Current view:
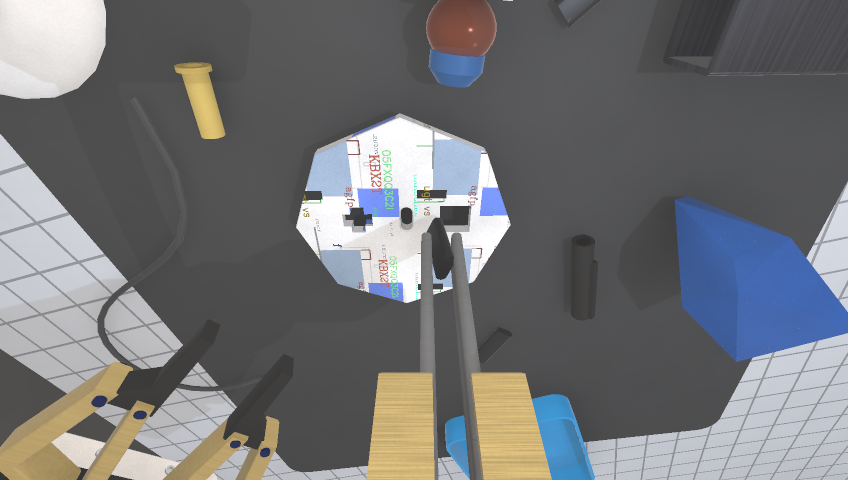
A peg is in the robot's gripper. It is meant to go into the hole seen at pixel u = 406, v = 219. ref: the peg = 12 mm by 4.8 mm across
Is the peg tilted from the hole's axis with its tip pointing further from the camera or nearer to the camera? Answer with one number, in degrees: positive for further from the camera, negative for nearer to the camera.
3.6
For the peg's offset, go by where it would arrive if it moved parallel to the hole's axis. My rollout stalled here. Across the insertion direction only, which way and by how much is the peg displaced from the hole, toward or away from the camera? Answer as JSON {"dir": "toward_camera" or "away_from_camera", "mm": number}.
{"dir": "away_from_camera", "mm": 1.7}
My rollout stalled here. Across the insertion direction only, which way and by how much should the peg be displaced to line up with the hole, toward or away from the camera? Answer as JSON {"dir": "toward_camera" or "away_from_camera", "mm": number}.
{"dir": "toward_camera", "mm": 1.7}
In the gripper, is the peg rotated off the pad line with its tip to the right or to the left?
Left
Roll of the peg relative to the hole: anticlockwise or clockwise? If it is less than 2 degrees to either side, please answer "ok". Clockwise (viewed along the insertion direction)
Clockwise
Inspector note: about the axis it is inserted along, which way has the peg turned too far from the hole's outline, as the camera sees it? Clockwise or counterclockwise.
clockwise
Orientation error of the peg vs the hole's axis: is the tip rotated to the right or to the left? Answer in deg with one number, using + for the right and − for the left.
-5.6
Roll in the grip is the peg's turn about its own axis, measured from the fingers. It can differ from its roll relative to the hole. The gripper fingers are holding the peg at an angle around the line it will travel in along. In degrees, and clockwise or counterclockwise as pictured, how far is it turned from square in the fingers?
25.5 degrees, clockwise
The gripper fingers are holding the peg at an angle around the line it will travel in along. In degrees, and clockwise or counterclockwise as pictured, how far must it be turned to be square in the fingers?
25.5 degrees, counterclockwise
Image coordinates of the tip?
(433, 228)
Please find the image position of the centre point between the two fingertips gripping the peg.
(441, 247)
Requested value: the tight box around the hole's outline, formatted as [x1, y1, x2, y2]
[400, 208, 412, 230]
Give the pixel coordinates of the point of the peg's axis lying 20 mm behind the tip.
(440, 251)
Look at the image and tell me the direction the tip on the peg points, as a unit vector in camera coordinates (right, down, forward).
[-0.12, -0.52, 0.85]
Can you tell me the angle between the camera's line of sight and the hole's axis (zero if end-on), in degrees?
31.9
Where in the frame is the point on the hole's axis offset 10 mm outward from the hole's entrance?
(406, 231)
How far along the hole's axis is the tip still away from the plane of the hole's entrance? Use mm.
5.3 mm
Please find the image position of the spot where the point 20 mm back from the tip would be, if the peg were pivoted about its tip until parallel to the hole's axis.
(435, 253)
